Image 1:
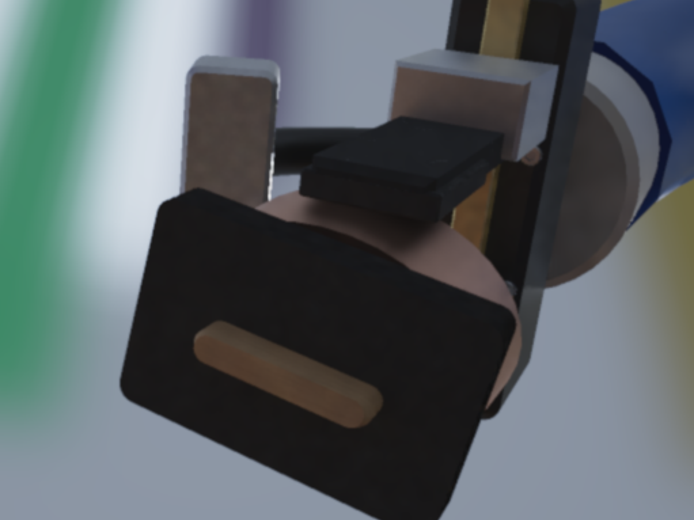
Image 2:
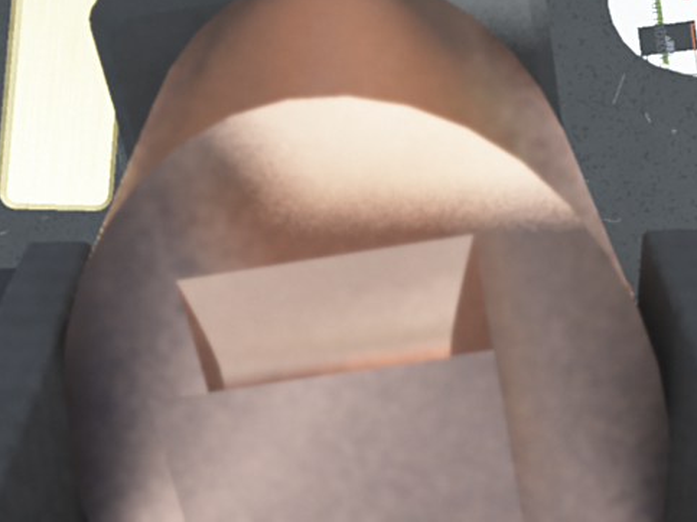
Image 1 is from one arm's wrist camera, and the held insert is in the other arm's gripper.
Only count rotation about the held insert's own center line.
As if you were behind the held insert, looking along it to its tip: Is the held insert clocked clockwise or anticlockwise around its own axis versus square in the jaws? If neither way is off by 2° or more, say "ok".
anticlockwise
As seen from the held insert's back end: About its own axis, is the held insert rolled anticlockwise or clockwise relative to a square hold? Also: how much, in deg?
9° anticlockwise
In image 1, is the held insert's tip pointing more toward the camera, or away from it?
toward
